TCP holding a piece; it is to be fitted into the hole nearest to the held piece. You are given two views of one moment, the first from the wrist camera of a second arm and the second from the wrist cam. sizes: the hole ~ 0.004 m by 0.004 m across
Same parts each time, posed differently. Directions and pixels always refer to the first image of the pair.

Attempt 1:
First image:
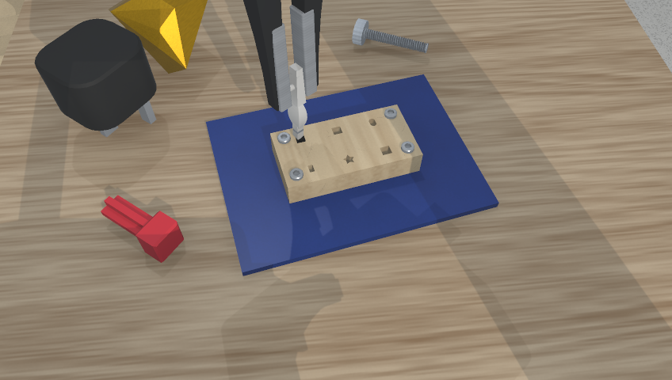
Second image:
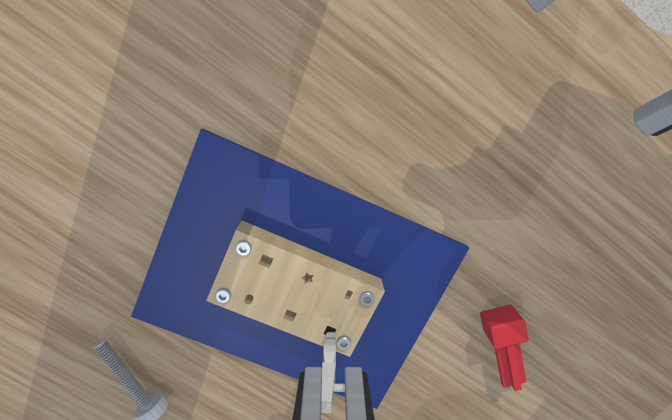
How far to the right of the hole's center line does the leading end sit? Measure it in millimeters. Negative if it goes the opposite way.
-1.0
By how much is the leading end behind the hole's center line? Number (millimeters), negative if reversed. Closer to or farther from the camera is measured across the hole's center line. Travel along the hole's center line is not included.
+0.4

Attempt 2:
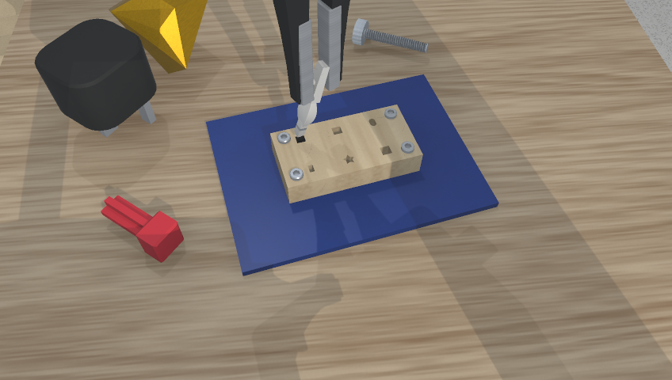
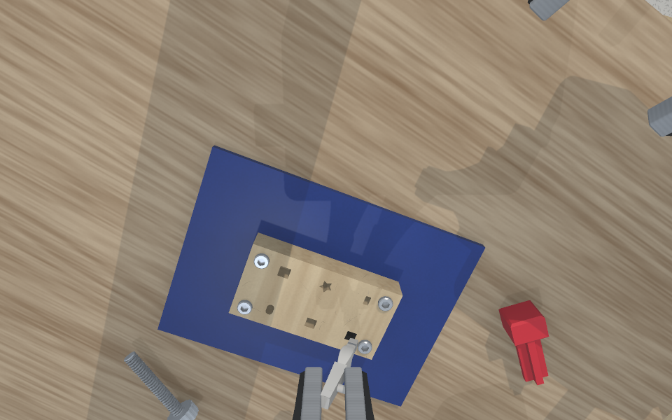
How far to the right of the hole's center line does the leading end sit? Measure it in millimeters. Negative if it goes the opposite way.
-1.0
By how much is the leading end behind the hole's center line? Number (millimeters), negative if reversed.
-1.4
